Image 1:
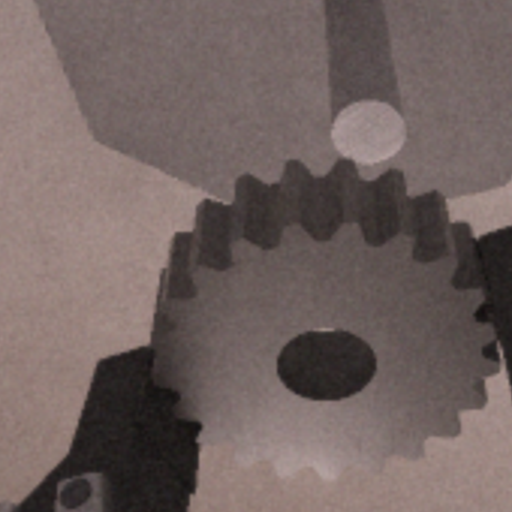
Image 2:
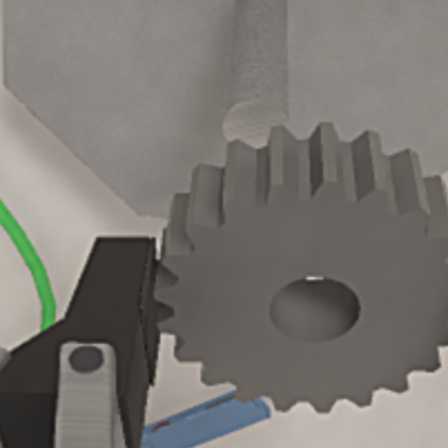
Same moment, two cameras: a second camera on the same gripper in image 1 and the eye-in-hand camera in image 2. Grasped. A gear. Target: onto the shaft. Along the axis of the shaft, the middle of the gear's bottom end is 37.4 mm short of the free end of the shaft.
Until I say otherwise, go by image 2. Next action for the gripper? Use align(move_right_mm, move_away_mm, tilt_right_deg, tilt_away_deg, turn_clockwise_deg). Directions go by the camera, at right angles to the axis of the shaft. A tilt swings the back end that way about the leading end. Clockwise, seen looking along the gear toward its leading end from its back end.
align(-9.7, 1.3, 0, 0, 0)
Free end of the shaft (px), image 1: (368, 132)
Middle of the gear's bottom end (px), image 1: (324, 296)
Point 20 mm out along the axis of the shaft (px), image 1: (376, 199)
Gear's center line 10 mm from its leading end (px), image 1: (325, 343)
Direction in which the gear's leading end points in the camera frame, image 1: [0.02, -0.62, 0.78]
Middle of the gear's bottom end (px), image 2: (312, 247)
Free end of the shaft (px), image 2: (256, 127)
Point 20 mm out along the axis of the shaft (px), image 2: (253, 189)
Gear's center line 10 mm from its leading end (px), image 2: (314, 290)
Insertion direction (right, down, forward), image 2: [0.02, -0.62, 0.78]
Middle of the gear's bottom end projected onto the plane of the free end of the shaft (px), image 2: (307, 121)
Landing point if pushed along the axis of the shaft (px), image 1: (319, 157)
